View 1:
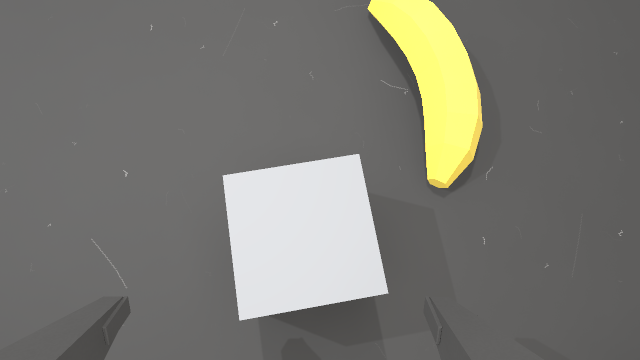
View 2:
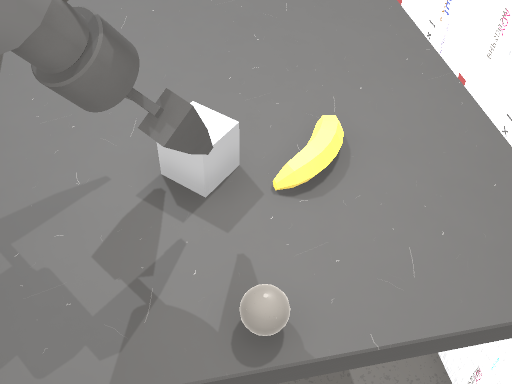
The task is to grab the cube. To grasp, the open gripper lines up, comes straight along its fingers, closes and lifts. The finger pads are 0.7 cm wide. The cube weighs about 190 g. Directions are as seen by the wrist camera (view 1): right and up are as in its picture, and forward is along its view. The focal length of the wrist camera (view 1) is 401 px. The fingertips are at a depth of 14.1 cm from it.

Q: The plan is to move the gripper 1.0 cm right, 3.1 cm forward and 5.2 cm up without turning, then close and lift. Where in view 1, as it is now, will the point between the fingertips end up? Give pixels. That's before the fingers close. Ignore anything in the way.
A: (308, 160)

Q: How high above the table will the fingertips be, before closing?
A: 6.0 cm

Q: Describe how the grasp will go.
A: It slips out as the fingers close.

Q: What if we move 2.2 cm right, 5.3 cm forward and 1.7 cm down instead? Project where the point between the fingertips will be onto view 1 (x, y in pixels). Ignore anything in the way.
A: (334, 305)

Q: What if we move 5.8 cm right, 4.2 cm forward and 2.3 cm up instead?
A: (415, 225)

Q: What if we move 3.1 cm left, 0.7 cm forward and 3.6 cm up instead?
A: (195, 200)

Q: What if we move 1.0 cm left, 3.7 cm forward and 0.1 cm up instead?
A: (264, 275)

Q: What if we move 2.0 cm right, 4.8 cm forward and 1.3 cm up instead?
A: (330, 244)

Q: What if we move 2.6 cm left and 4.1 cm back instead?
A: (157, 355)
